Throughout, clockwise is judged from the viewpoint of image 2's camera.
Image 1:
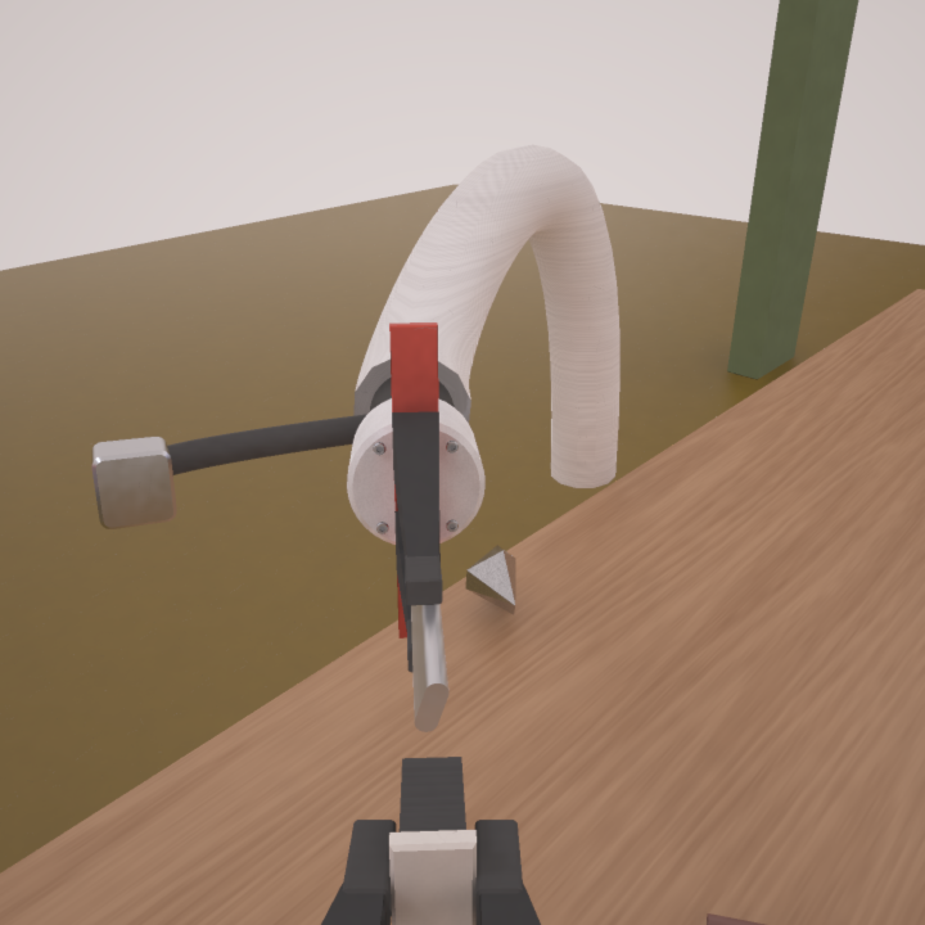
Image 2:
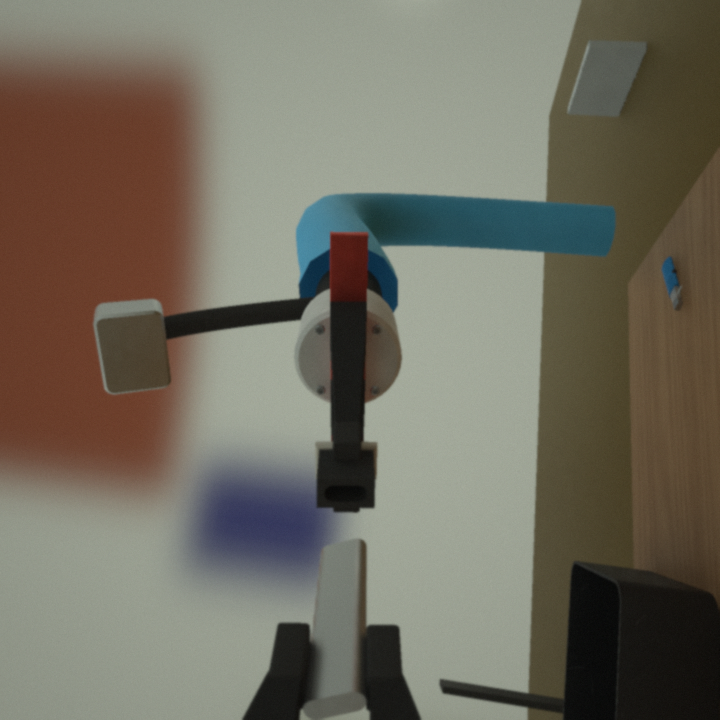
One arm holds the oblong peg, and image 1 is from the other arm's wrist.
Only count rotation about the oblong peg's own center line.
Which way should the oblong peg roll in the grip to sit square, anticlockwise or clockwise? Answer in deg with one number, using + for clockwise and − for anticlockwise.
17.8

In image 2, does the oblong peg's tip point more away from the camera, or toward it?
Away
